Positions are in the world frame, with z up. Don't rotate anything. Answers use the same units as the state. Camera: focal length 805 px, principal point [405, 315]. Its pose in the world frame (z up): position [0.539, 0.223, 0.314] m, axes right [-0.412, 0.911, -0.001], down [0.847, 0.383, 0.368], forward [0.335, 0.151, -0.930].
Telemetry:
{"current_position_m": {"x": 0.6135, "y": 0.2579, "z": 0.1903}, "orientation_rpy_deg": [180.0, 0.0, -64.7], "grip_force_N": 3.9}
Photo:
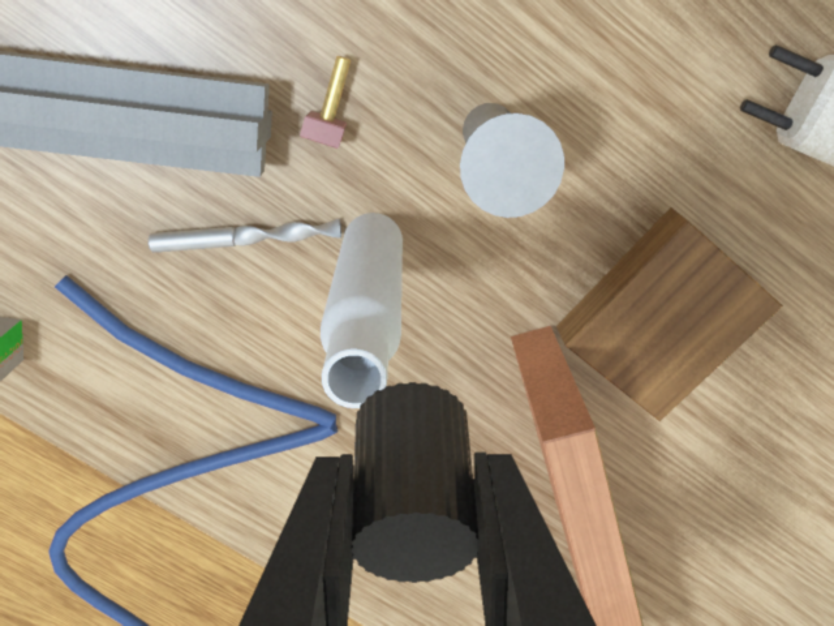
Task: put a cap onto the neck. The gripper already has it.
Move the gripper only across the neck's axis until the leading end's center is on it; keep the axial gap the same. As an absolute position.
{"x": 0.6280, "y": 0.2496, "z": 0.1903}
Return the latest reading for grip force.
3.9 N
